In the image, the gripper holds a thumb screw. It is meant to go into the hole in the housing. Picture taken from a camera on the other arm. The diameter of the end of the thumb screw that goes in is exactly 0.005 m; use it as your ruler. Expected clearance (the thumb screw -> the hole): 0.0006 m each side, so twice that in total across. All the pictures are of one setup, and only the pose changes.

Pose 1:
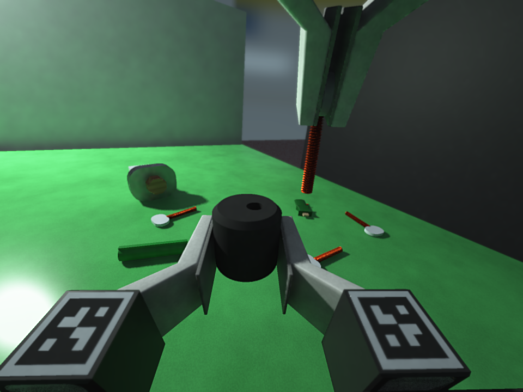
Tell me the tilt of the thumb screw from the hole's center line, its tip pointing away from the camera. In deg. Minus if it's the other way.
0
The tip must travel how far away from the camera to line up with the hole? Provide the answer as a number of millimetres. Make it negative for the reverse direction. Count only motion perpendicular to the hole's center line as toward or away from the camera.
-18
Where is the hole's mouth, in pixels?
[254, 206]
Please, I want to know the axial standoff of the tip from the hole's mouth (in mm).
0

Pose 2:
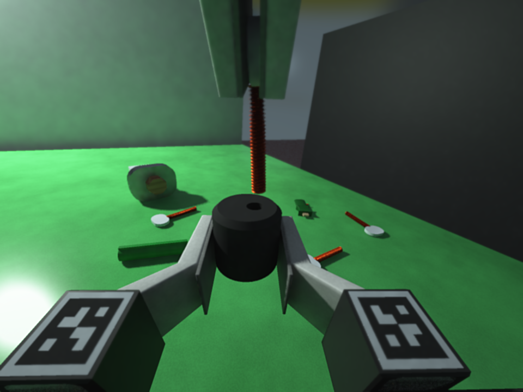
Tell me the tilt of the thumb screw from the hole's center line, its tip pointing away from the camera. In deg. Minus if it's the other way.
+1
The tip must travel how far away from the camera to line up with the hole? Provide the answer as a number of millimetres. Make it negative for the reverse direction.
+3
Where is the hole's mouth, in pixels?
[254, 206]
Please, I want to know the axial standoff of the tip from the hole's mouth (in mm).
7

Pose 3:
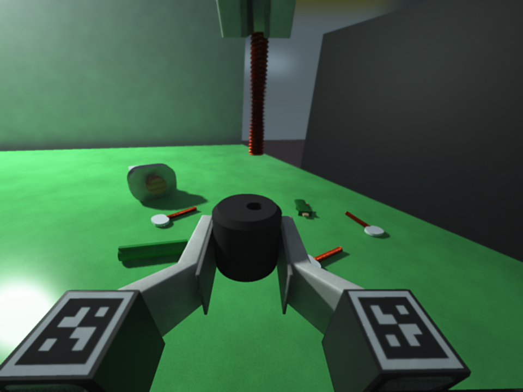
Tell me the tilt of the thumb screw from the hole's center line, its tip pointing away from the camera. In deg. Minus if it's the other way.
0
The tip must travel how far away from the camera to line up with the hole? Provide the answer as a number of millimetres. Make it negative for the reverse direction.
0
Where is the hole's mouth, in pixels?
[254, 206]
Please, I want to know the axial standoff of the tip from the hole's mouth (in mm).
19

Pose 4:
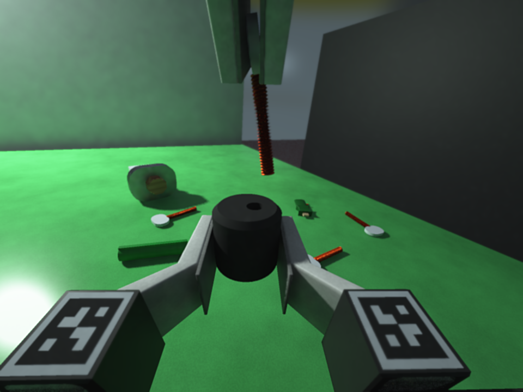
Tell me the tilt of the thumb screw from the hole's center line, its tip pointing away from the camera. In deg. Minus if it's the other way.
-4
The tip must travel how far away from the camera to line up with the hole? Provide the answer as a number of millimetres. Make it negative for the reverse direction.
-4
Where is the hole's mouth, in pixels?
[254, 206]
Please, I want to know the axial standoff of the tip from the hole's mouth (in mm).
11

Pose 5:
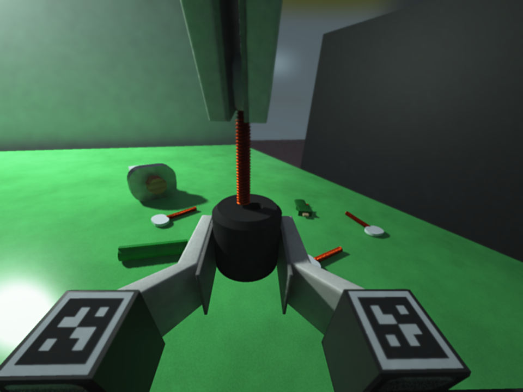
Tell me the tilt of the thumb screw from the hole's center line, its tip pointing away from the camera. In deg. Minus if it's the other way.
0
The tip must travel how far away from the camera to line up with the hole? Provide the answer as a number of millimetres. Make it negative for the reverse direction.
-1
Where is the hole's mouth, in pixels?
[254, 206]
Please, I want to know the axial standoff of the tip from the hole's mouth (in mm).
1

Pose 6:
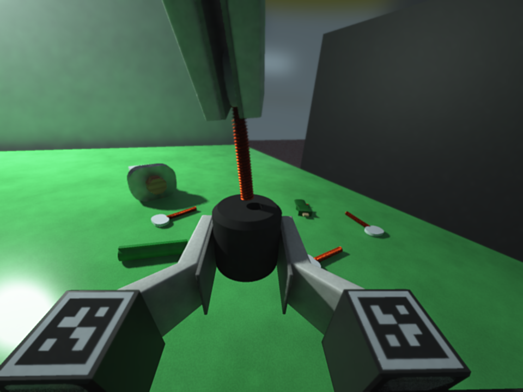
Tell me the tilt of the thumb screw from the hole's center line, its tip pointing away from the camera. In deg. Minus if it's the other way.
0
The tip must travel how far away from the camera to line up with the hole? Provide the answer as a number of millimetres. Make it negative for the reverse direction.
-2
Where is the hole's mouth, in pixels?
[254, 206]
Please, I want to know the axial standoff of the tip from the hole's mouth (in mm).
2

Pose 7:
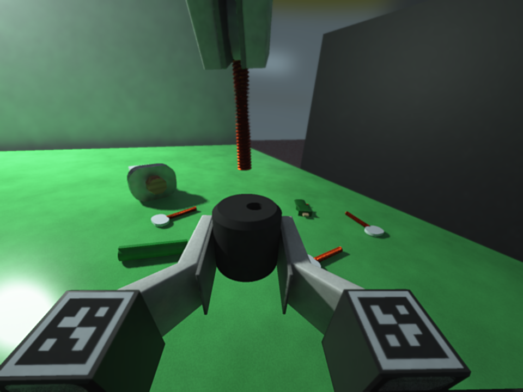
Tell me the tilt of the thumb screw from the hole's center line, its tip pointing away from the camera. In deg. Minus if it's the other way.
0
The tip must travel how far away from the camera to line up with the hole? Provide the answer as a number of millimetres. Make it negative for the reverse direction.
-2
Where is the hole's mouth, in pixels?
[254, 206]
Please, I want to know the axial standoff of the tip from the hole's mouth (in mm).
13

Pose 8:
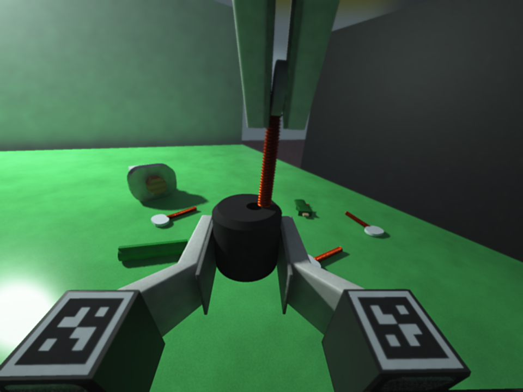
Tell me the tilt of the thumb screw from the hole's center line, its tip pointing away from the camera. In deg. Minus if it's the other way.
0
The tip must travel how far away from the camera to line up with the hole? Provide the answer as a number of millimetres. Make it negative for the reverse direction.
-1
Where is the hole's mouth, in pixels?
[254, 206]
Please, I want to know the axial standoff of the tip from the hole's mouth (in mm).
0
